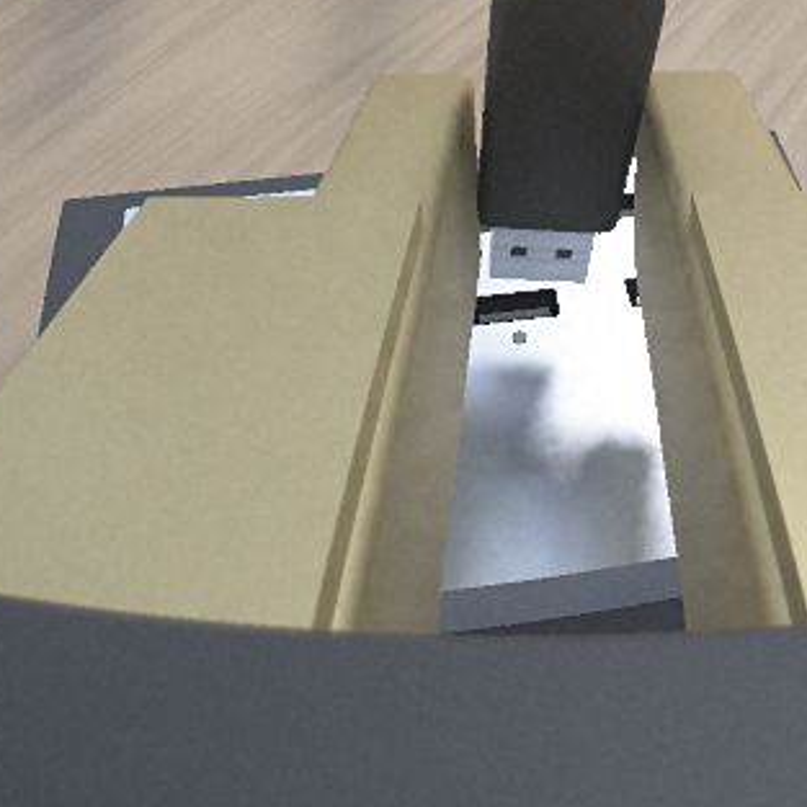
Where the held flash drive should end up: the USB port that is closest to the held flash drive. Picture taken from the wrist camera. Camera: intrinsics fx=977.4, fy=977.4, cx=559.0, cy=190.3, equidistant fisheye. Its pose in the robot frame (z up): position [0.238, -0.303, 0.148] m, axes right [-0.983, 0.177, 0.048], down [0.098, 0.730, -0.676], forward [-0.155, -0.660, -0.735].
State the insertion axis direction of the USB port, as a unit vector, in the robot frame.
[0.00, 0.00, -1.00]
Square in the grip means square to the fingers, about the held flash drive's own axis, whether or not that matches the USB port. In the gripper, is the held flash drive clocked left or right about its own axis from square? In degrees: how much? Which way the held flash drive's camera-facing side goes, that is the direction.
0 degrees
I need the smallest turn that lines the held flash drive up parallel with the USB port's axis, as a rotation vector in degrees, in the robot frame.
[0, 3, 0]
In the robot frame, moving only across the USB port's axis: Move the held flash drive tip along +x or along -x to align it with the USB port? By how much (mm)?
2.3 mm +x
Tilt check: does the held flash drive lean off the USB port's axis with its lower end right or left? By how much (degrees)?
3 degrees left
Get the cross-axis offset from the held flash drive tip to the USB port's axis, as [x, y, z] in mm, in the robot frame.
[2.3, -3.1, 0.0]
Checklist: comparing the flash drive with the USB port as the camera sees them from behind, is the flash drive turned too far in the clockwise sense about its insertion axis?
Yes
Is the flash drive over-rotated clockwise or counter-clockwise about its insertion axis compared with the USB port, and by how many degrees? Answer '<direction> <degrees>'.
clockwise 9
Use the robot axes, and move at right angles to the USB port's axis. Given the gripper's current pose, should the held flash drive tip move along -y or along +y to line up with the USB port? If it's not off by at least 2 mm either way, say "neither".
-y
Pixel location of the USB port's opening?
(513, 306)
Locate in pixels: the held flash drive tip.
(537, 267)
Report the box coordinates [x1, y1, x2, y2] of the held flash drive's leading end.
[488, 251, 585, 284]
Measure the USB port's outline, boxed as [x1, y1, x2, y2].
[466, 287, 561, 326]
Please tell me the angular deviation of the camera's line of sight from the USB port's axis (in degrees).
36
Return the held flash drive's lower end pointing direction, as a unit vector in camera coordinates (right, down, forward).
[-0.11, 0.68, 0.73]
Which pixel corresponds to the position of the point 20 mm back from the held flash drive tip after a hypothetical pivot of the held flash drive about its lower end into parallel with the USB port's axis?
(542, 154)
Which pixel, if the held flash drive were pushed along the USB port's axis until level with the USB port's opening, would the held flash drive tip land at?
(534, 323)
